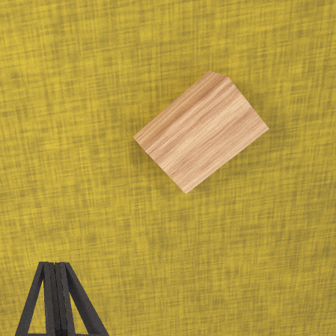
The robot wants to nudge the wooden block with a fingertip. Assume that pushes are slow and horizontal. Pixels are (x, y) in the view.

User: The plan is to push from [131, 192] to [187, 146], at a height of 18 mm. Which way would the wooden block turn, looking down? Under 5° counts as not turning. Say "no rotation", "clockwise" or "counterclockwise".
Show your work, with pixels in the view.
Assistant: In the view, it goes mostly right.
The center of mass is at [197, 133].
The push's line passes through the center of mass.
Pushing right, through the center of mass, slides it with almost no turn.
Answer: no rotation
